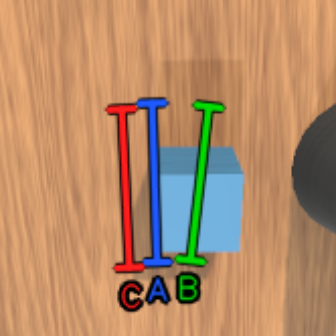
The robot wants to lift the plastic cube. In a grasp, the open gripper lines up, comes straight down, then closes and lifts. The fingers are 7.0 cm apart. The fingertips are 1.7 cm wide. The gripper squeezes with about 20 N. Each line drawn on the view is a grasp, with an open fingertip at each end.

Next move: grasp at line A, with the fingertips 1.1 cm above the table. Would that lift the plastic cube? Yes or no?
Yes
